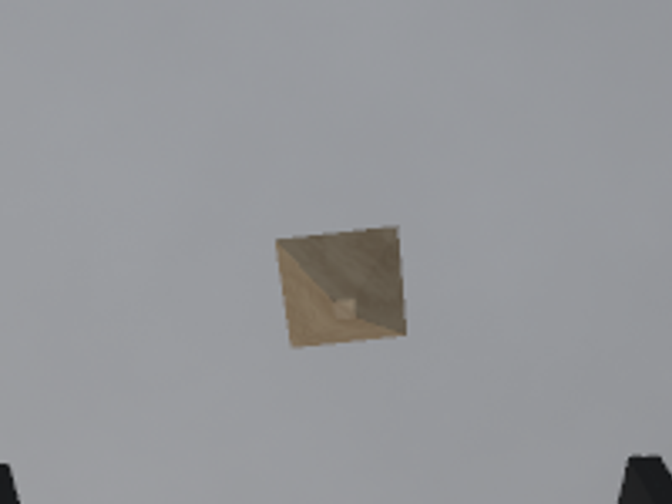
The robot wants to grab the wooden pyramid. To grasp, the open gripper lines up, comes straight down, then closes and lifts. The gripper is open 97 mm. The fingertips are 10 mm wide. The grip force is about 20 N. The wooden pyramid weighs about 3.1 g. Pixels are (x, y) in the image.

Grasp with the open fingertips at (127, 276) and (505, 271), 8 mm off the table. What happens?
It slips out of the fingers as they lift.
